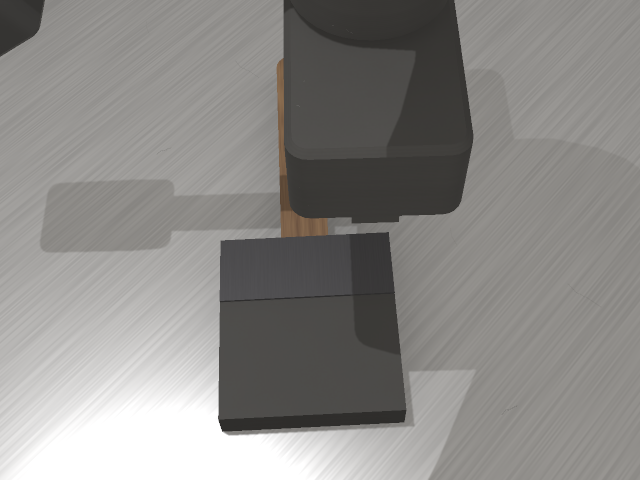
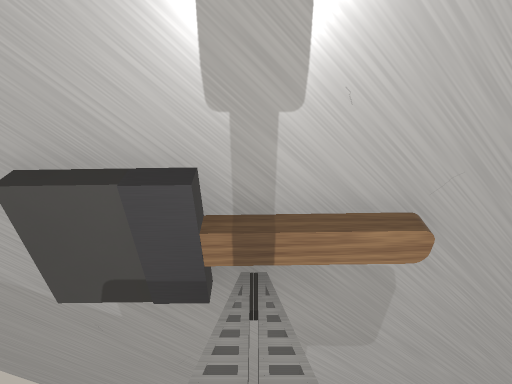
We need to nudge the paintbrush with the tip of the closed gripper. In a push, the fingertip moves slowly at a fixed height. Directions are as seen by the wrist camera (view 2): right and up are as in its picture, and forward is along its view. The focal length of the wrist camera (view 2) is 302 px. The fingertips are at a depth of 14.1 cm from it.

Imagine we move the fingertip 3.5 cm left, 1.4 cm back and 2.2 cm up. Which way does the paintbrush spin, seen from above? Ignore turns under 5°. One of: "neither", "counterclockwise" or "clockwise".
neither
